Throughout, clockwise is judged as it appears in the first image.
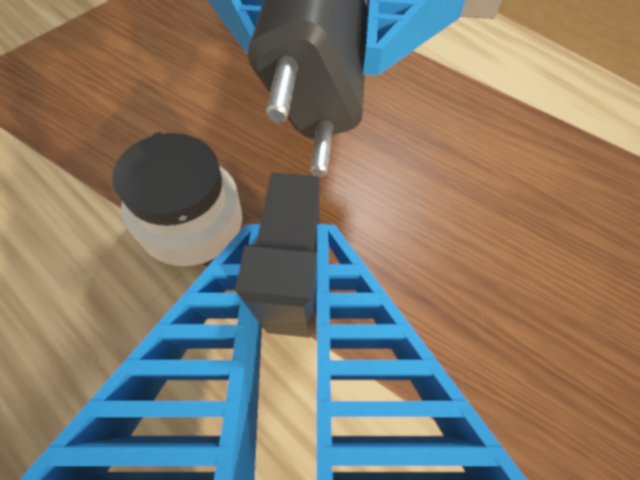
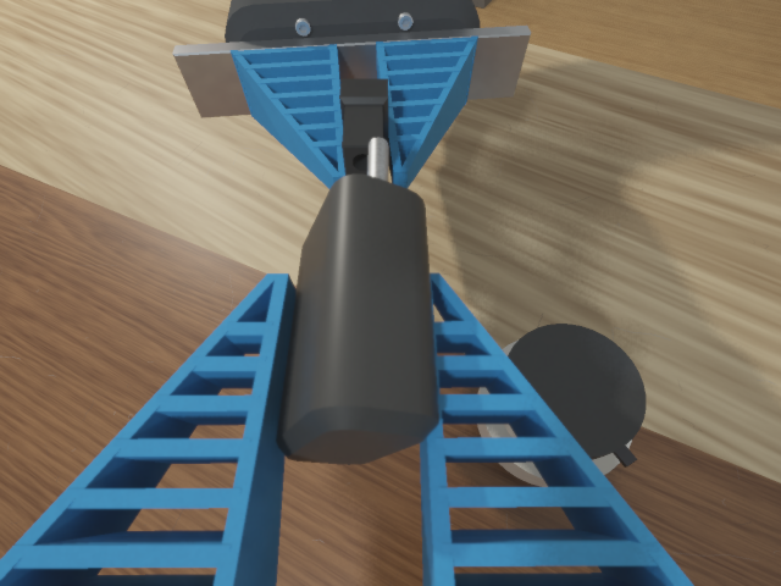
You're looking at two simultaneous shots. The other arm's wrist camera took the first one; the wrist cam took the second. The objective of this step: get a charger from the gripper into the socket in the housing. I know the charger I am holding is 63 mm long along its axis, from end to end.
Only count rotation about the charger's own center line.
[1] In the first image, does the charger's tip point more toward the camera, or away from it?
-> toward
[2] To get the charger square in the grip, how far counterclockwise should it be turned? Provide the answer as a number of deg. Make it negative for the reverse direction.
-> -26
